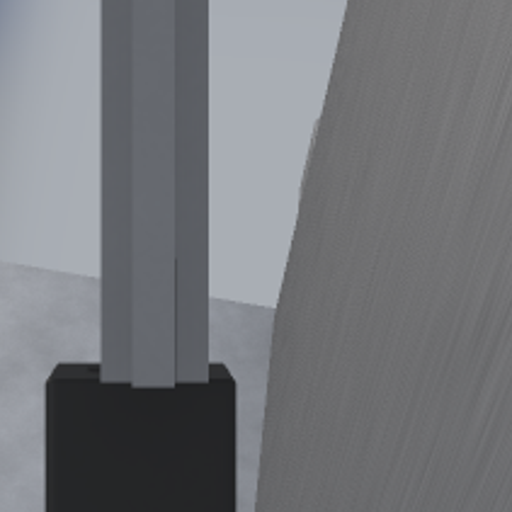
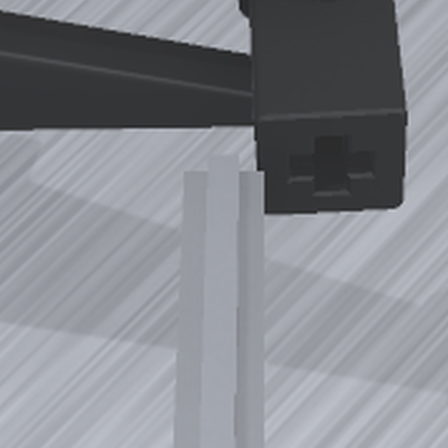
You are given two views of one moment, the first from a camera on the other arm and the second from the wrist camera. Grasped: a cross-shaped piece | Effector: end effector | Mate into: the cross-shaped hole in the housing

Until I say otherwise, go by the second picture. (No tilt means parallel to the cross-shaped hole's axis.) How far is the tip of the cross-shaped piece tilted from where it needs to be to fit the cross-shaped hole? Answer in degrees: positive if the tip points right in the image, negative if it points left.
+2°
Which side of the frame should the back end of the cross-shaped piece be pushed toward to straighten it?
Right
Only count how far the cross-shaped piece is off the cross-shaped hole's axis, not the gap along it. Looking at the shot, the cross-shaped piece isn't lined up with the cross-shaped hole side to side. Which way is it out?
Left
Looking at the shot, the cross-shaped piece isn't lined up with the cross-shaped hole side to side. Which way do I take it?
Right
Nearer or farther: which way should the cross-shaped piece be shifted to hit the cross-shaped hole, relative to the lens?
Nearer
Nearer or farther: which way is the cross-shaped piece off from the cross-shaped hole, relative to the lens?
Farther
